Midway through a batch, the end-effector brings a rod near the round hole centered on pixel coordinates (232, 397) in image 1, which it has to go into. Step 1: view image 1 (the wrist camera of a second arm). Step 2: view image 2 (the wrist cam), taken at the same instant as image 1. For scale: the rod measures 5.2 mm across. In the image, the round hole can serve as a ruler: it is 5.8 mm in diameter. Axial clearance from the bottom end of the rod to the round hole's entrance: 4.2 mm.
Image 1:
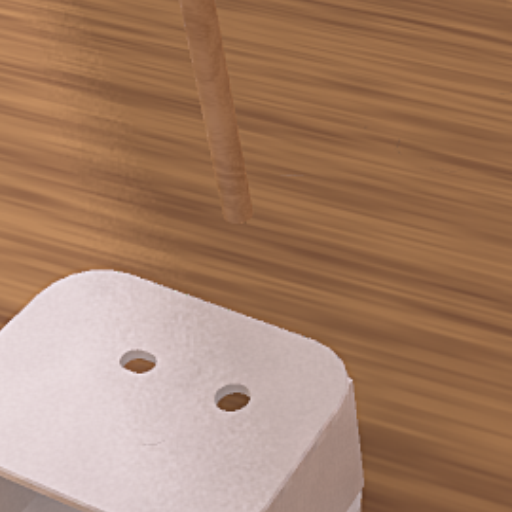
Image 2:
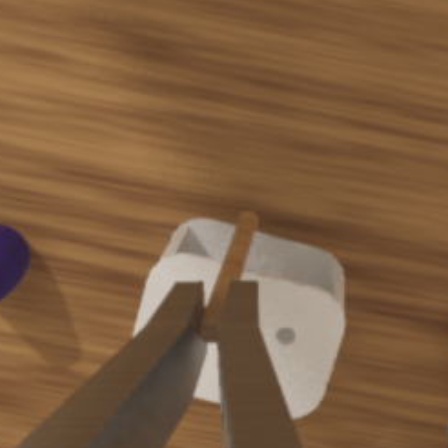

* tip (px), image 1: (238, 216)
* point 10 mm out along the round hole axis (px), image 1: (222, 353)
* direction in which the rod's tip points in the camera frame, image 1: [-0.01, 0.66, 0.75]
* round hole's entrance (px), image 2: (285, 336)
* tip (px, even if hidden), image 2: (248, 219)
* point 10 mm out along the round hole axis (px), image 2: (283, 353)
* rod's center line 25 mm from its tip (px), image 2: (237, 252)
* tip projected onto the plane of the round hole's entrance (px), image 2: (250, 214)
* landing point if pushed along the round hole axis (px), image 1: (242, 234)
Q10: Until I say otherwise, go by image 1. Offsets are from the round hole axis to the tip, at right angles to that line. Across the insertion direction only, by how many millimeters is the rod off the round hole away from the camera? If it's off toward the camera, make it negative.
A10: +38 mm
